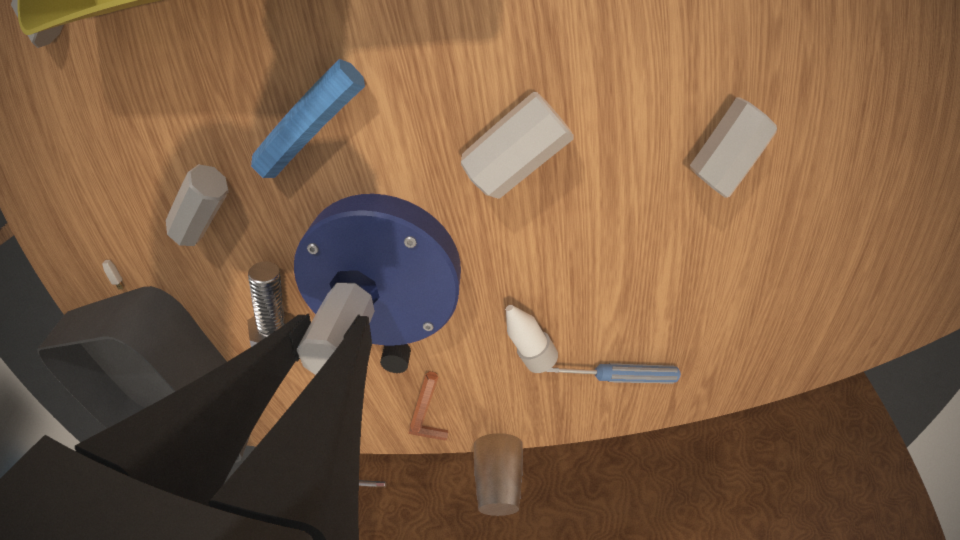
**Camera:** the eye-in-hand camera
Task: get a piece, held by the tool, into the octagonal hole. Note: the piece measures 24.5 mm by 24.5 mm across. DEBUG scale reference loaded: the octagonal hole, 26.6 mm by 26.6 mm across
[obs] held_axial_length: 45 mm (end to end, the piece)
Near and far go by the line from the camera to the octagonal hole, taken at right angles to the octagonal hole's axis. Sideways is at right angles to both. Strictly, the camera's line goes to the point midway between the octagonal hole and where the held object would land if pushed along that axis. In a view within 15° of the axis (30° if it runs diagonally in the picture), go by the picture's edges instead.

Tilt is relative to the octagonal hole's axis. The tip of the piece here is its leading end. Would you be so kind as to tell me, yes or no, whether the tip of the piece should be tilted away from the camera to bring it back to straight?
No

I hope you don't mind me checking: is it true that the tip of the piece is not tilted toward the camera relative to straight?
Yes

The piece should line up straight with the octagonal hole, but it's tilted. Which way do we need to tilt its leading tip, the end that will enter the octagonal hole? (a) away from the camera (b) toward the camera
b

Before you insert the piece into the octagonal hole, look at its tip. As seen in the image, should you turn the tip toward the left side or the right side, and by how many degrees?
The left side, 4 degrees

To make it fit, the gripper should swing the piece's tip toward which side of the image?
Left

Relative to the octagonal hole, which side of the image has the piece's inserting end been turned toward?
Right
